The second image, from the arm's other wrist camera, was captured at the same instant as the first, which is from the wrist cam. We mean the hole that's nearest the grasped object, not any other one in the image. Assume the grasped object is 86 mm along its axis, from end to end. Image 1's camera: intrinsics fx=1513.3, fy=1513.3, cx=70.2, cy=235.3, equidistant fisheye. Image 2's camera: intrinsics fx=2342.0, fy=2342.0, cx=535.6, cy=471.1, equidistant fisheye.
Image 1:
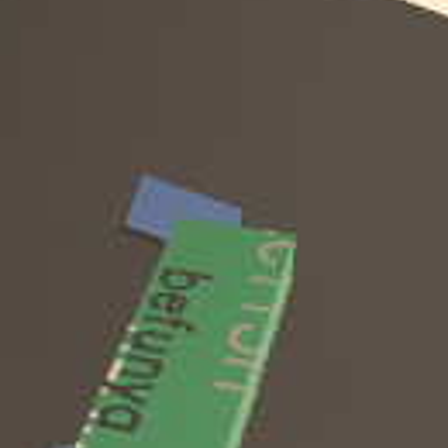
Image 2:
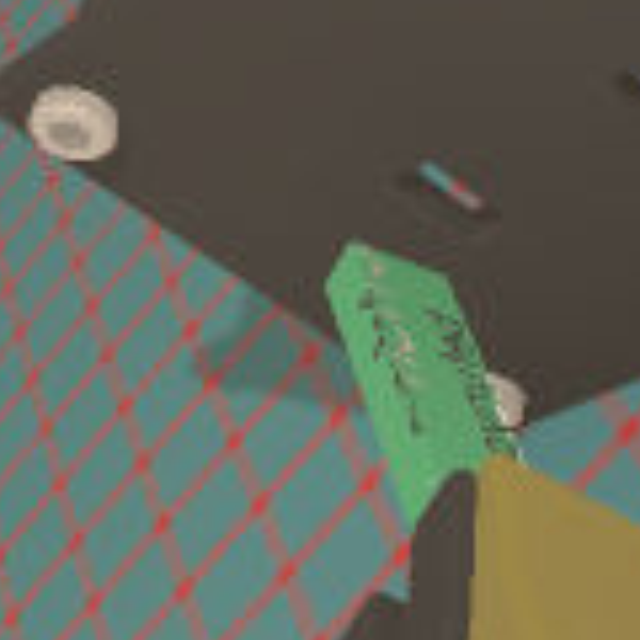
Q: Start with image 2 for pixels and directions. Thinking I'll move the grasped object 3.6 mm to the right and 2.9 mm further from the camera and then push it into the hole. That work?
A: No. Swing the grasped object's tail end 18 degrees to the left and 24 degrees further from the camera, pivoting on its tip. Twist it 13 degrees clockwise, as seen from its tail end. Then make that move, and slide it straight in.
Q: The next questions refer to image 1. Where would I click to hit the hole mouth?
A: x=182, y=219
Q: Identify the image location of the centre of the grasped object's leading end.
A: x=235, y=250
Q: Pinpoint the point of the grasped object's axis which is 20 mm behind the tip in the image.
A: x=168, y=426
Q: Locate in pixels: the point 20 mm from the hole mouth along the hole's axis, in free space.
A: x=165, y=236
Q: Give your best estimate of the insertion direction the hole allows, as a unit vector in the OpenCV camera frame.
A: [0.13, -0.07, 0.99]
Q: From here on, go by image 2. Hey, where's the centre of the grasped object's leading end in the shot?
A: x=385, y=280
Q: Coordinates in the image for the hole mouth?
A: x=448, y=205
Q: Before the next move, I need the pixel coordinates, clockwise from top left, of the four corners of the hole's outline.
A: x=388, y=186, x=429, y=165, x=506, y=223, x=466, y=243
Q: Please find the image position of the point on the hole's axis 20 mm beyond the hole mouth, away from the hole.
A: x=408, y=417
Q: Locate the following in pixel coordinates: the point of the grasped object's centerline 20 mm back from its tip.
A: x=446, y=437
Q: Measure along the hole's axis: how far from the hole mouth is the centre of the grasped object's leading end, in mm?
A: 10.3 mm
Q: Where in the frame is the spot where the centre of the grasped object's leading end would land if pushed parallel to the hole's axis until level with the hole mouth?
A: x=407, y=174
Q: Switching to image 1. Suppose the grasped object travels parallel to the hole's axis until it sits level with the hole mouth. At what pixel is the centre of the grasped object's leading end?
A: x=237, y=240
